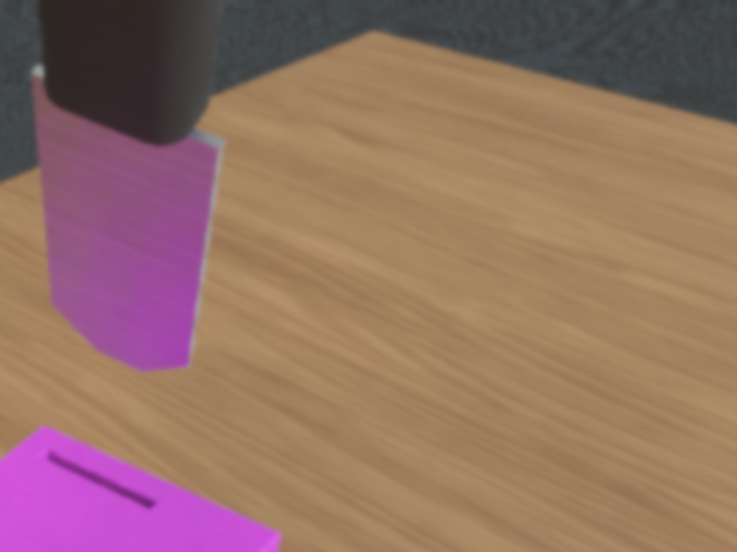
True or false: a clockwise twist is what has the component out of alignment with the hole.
False
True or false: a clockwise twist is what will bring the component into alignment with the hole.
True
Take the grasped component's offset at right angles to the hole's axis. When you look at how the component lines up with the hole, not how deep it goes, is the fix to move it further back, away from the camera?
Yes
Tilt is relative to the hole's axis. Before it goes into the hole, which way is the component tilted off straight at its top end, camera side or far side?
Camera side
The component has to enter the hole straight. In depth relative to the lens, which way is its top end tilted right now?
Toward the lens
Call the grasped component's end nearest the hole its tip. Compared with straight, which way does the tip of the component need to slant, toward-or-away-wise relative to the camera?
Toward the camera
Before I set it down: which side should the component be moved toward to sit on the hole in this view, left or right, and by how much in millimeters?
Left, 3.8 millimeters
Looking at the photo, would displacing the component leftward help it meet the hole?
Yes
